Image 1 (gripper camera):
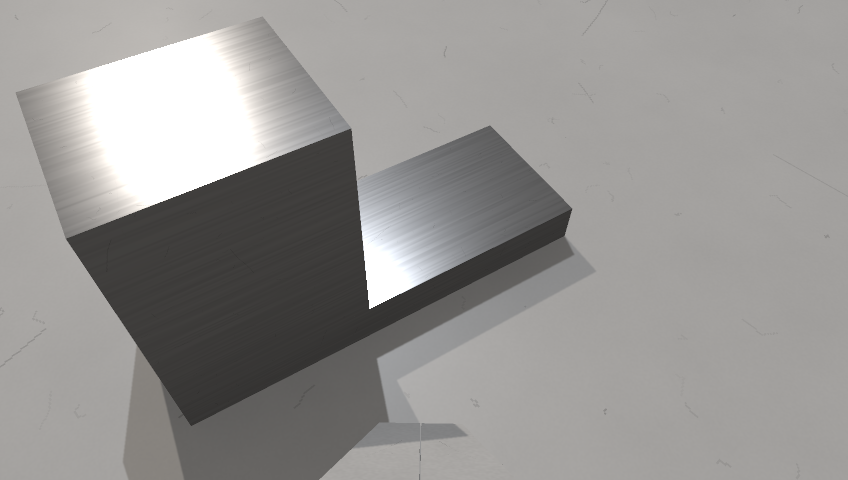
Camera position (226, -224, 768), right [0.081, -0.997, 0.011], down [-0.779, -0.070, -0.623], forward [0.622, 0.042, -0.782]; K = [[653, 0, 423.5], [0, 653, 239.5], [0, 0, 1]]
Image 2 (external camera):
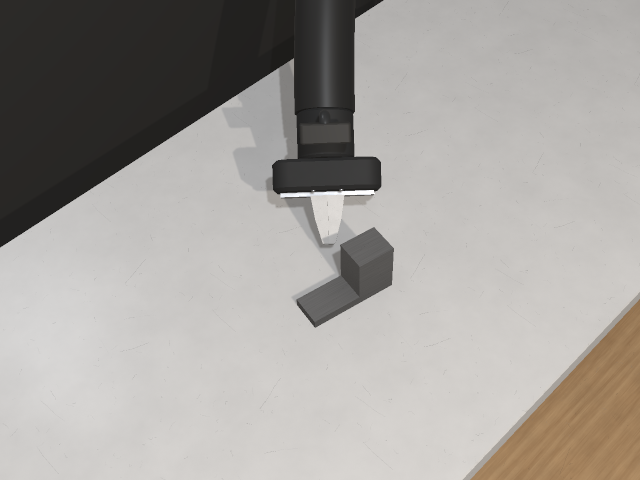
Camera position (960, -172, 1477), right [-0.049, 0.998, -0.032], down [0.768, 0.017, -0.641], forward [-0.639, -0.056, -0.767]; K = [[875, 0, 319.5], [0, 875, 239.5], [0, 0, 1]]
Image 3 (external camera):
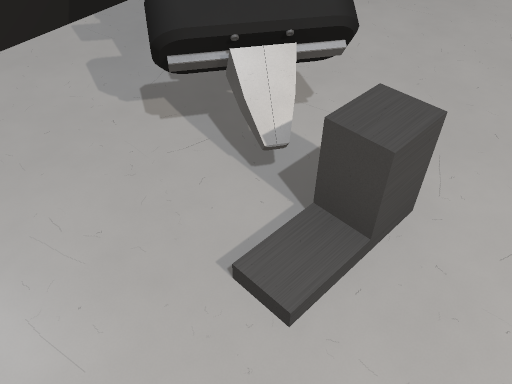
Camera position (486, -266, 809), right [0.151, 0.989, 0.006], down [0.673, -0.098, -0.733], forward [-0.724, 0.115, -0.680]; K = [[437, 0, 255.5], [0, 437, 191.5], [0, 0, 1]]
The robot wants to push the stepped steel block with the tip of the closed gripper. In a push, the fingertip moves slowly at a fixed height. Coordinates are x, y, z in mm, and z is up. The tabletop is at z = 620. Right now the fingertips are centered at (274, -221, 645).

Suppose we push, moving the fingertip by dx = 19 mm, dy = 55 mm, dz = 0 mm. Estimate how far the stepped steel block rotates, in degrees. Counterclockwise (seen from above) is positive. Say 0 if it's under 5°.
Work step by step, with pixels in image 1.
The push goes from (420, 441) to (171, 335).
In image 1, it goes mostly left.
The center of mass is at (272, 231). Projected to the push's height, it's at (275, 243).
The push's line passes below the center of mass.
Pushing left, below the center of mass, turns it clockwise.
Answer: -15
